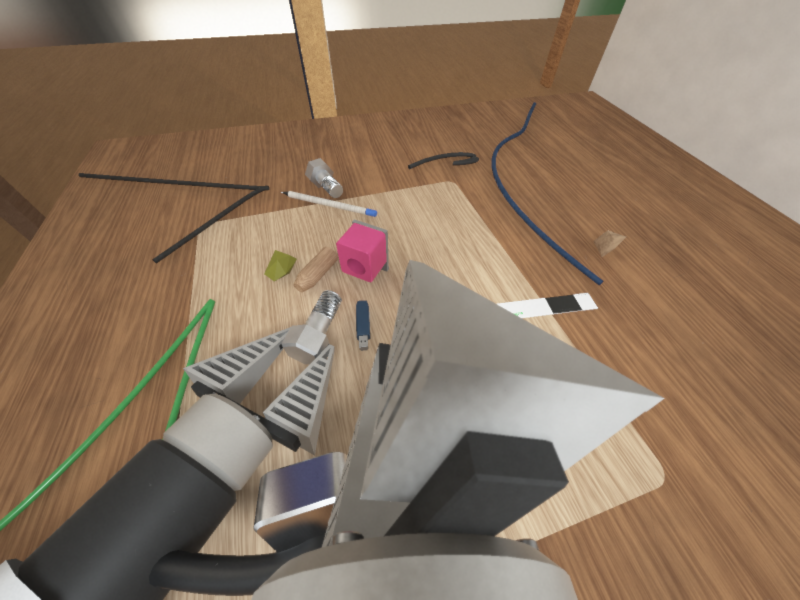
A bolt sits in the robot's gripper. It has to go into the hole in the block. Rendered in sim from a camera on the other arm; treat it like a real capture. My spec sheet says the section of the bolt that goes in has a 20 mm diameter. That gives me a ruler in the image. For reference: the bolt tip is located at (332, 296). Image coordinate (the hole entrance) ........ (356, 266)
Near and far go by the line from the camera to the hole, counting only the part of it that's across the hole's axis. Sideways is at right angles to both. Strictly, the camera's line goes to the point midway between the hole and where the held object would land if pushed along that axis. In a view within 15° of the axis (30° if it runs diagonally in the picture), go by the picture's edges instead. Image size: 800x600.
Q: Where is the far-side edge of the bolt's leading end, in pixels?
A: (329, 300)
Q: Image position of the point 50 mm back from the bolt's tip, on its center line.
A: (307, 342)
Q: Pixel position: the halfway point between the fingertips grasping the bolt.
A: (312, 338)
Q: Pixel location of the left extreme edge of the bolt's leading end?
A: (323, 291)
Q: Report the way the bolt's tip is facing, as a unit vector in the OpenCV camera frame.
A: [0.28, -0.76, 0.58]
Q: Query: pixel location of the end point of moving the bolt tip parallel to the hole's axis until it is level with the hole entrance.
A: (356, 266)
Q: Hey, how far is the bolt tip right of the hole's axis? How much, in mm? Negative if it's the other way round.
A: -0.4
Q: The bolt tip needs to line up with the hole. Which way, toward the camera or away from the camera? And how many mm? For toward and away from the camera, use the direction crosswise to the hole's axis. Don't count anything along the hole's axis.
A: Away, 0.8 mm
